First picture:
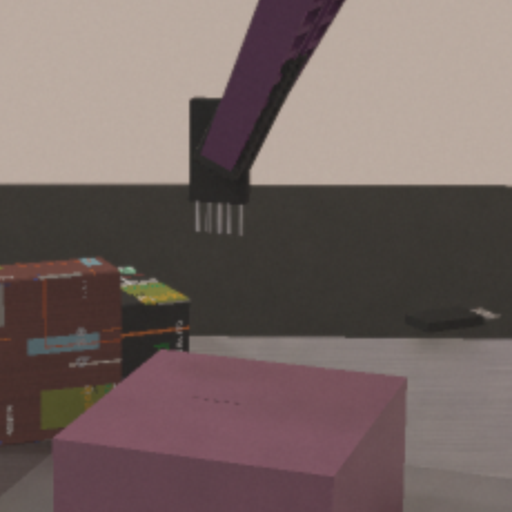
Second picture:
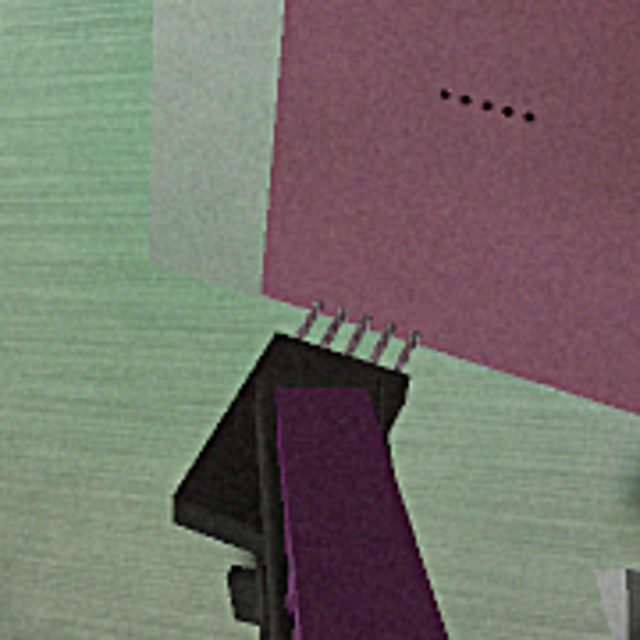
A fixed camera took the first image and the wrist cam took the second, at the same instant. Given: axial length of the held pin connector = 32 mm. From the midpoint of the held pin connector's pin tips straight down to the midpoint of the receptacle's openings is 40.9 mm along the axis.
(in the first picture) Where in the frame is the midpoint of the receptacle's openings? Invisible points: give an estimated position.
[216, 400]
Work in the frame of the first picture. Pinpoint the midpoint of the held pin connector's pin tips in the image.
[218, 232]
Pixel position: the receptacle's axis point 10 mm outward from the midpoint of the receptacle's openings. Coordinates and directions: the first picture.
[217, 360]
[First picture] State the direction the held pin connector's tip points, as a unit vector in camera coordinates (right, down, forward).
[0.02, 0.98, 0.19]
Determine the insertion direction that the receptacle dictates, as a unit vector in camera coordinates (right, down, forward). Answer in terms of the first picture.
[0.01, 0.98, 0.19]
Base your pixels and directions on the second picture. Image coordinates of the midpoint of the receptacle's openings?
[486, 106]
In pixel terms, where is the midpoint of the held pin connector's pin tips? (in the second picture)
[367, 318]
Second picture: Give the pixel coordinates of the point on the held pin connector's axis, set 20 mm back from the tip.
[292, 450]
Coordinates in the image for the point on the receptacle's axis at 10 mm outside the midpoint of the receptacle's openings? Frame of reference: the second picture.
[460, 152]
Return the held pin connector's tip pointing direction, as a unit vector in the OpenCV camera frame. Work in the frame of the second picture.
[0.44, -0.62, 0.65]
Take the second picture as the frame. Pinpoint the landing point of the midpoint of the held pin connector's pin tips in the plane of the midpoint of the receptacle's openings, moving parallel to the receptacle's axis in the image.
[487, 106]
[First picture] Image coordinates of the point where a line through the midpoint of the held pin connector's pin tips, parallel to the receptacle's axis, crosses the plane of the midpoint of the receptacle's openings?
[217, 400]
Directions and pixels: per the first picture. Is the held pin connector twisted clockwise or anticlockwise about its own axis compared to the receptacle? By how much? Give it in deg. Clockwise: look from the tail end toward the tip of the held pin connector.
0°
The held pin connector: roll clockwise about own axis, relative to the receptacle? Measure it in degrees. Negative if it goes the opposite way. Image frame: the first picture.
0
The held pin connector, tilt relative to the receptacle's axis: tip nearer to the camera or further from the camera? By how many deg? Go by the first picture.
0°
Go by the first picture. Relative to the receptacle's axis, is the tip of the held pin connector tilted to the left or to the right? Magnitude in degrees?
0°
